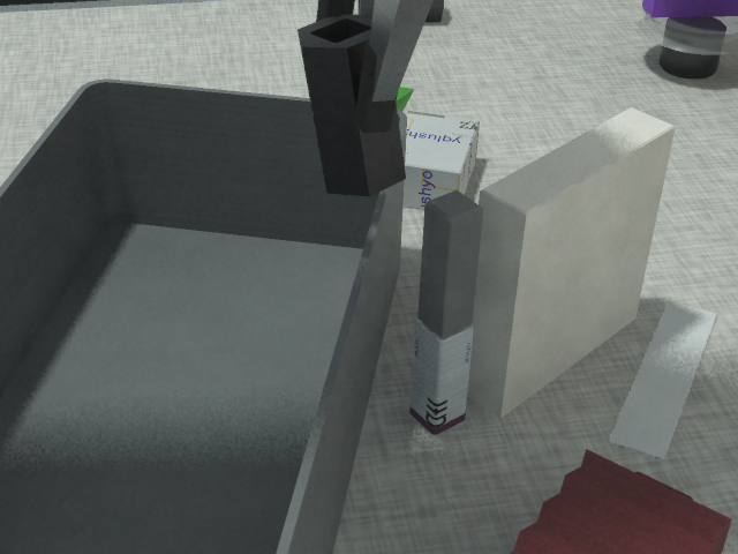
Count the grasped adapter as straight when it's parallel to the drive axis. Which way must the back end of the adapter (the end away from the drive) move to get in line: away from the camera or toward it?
Toward it
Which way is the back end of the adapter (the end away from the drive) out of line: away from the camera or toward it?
Away from the camera
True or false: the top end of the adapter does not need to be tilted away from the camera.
True
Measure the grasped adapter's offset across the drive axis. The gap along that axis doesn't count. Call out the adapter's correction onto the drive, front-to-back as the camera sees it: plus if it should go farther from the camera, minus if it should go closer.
-9 mm
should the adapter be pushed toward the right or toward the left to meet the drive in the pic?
toward the right
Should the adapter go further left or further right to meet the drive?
right
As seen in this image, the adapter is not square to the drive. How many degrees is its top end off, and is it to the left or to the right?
9.2 degrees, to the left
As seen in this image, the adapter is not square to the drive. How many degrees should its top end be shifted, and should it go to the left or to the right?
9.2 degrees, to the right
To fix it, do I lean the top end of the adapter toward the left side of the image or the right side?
Right side
